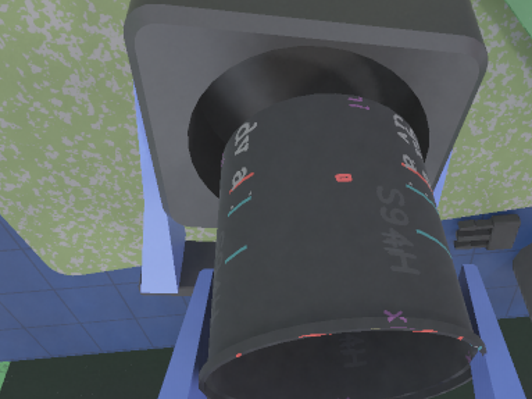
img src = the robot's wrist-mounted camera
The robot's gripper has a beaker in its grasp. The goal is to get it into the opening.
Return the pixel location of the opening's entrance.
(310, 155)
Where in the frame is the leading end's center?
(321, 171)
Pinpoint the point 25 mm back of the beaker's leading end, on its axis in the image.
(330, 253)
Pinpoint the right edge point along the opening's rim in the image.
(427, 151)
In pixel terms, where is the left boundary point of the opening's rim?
(191, 159)
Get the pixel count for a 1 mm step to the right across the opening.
3.9
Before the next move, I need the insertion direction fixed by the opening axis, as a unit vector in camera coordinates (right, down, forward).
[-0.05, -0.86, 0.51]
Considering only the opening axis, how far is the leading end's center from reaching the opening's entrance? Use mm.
2.5 mm
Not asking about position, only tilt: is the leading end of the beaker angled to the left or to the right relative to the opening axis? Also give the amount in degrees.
2.6° left
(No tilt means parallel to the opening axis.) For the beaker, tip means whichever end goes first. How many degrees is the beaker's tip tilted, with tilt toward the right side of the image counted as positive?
-2.6°
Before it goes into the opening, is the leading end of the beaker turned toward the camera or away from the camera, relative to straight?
toward
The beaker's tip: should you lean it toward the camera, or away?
away
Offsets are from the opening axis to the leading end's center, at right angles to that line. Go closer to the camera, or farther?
Closer.
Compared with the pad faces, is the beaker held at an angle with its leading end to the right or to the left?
left
